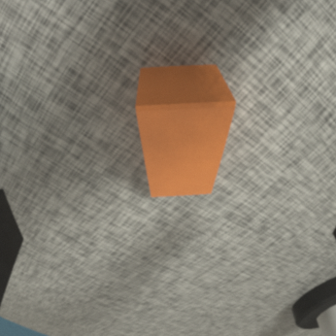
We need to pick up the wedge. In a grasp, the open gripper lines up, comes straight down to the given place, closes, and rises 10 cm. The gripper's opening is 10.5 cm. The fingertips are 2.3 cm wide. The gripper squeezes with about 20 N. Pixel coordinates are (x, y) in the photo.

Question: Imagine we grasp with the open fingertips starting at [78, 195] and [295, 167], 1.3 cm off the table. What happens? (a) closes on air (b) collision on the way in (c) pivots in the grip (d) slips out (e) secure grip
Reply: e
